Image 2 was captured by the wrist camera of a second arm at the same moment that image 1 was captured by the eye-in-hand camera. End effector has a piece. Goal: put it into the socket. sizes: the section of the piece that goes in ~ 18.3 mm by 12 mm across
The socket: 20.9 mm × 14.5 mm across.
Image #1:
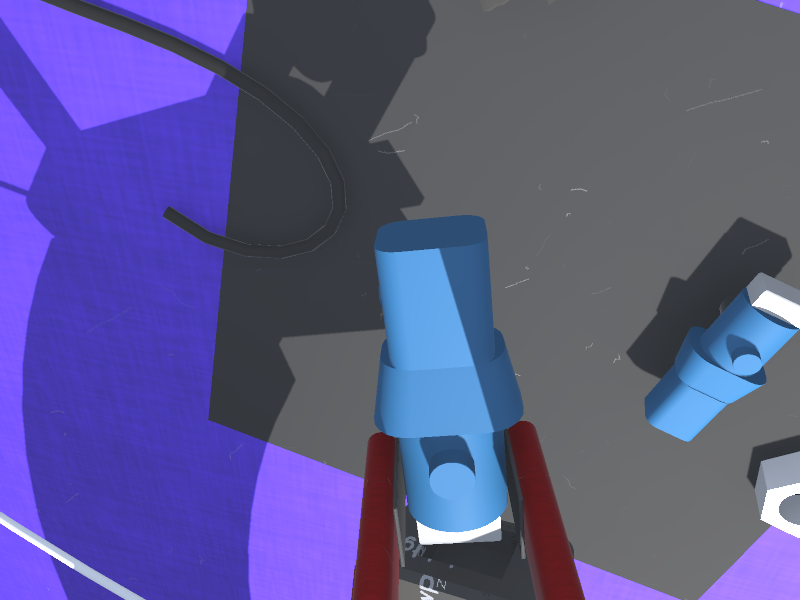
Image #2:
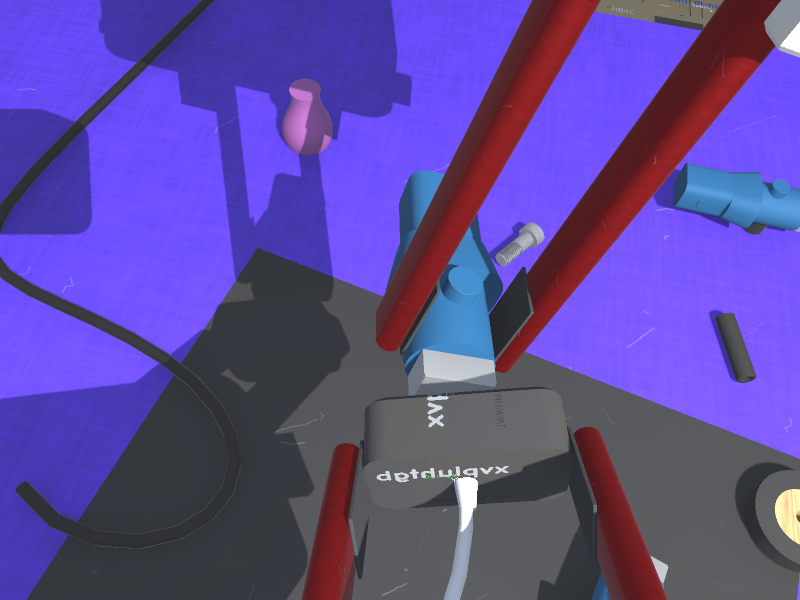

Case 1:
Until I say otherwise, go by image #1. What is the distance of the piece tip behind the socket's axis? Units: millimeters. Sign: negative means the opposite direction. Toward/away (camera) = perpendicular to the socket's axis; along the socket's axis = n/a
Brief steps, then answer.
Image #1: tip at (459, 524), socket at (469, 544)
Image #2: tip at (452, 394), socket at (460, 419)
Let g be the gap along the axis, d the offset away from image #1's camera, and s the offset to the right in image #1
s ≈ -1.8 mm
In image #1 it looks 4.4 mm out along the axis: 0.72 g + 0.69 d + 0.01 s = 4.4
In image #2 it looks 6.1 mm out along the axis: 0.87 g - 0.45 d - 0.21 s = 6.1
Solving: g = 6.4 mm, d = -0.3 mm
So: -0.3
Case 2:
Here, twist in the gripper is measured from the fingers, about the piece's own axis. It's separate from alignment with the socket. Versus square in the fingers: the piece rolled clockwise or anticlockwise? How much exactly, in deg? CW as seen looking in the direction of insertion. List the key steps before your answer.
Across its tip, its midline runs from (422, 526) to (497, 522)
Square in the fingers, that would run from (422, 527) to (497, 521)
So it's rolled about 2° clockwise
So: 2 deg clockwise
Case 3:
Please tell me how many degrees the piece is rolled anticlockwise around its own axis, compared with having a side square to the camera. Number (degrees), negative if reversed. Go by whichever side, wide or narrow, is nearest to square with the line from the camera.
-3
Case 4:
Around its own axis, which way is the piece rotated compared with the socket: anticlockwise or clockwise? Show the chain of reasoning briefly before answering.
Across its tip, its midline runs from (422, 526) to (497, 522)
Matched to the socket, that would run from (425, 516) to (495, 533)
So it's rolled about 23° anticlockwise
So: Anticlockwise
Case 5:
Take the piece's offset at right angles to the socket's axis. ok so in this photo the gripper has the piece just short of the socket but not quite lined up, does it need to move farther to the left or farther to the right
farther to the right
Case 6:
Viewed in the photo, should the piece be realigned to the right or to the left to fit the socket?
Right
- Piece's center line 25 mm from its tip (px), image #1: (450, 435)
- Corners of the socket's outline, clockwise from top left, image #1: (440, 513), (521, 534), (502, 579), (416, 554)
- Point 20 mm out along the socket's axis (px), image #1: (463, 475)
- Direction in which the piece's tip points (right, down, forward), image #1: [0.11, 0.91, 0.40]
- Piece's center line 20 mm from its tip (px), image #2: (447, 328)
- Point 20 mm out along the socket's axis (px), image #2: (455, 350)
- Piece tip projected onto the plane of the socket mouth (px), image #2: (454, 417)
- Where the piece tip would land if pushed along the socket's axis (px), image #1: (461, 546)
